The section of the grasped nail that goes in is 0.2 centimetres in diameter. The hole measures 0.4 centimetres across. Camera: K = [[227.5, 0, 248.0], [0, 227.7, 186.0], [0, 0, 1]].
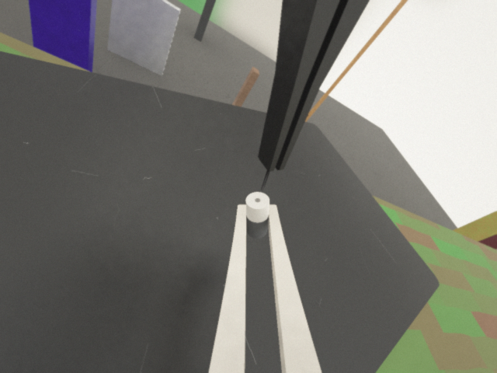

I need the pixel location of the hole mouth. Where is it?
[257, 200]
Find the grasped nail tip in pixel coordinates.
[261, 191]
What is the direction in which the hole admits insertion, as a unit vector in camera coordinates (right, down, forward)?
[0.01, 0.74, 0.67]
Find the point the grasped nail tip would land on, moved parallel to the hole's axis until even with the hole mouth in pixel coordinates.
[261, 191]
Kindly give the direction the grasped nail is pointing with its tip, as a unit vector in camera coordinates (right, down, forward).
[-0.19, 0.73, 0.66]
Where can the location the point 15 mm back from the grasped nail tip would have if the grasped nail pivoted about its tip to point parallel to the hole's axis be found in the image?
[262, 174]
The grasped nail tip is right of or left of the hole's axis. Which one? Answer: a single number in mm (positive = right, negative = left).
2.5
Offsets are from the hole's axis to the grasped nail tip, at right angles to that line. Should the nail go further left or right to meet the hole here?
left
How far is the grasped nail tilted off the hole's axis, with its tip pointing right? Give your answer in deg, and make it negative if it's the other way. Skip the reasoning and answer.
-11.5
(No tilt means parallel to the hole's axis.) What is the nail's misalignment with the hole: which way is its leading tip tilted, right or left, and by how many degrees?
Left, 11.5 degrees
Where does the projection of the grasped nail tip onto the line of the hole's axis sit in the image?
[257, 200]
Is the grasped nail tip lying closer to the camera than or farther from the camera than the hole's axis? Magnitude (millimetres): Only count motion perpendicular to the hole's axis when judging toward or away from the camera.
farther, 8.5 mm
